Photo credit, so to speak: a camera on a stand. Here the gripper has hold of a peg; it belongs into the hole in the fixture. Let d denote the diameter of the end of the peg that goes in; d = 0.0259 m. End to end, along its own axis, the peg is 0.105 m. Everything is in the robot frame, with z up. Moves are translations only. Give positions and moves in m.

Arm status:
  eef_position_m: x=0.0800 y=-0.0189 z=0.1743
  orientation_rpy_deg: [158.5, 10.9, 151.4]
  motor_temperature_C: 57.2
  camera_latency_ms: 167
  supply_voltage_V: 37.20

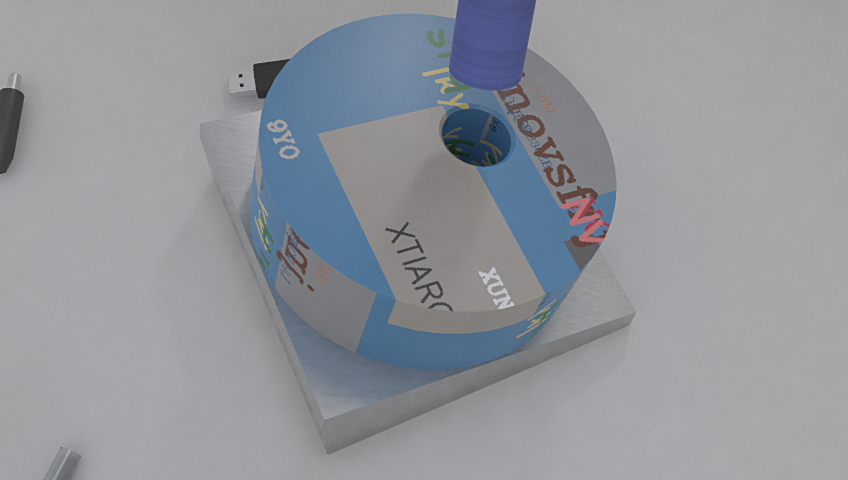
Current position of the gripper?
x=0.0800 y=-0.0189 z=0.1743
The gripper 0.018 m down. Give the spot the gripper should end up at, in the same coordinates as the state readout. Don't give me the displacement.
x=0.0800 y=-0.0189 z=0.1563
